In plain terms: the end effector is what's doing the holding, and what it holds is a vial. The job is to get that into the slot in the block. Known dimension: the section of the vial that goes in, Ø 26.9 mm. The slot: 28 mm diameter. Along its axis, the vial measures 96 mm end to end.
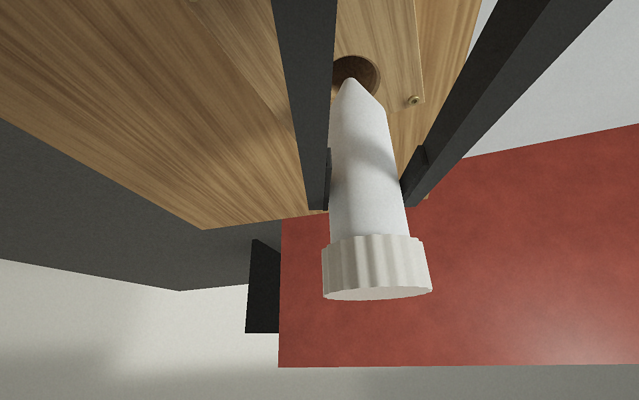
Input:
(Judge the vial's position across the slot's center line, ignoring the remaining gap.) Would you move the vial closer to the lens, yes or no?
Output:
No
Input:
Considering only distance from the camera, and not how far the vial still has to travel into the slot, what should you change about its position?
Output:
Move it farther from the camera
